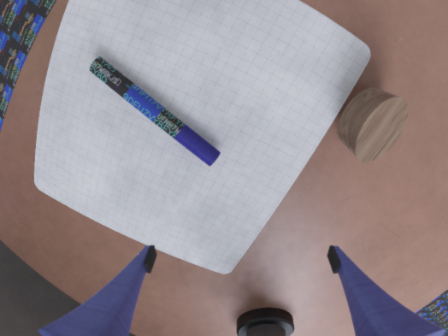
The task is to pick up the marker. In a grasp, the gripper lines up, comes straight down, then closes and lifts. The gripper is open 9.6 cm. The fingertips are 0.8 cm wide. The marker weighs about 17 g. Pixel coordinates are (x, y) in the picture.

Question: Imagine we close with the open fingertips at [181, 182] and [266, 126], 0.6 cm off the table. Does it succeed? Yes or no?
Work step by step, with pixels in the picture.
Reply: Way in: clear.
The fingers overlap it by 1.0 cm from their tips.
They only catch its edge, so the first finger pushes it aside.
Answer: No
